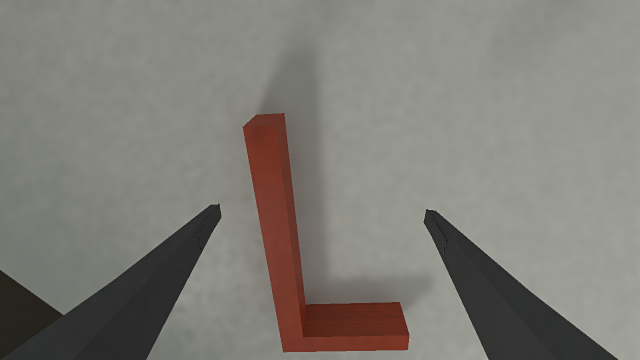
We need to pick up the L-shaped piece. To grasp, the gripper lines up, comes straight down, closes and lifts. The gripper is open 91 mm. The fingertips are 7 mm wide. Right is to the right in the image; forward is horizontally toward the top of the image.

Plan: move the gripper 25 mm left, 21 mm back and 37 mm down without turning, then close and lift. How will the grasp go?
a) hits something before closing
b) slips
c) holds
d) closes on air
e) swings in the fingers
c

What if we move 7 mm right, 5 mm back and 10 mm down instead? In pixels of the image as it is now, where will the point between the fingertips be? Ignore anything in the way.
(337, 211)

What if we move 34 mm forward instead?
(322, 139)
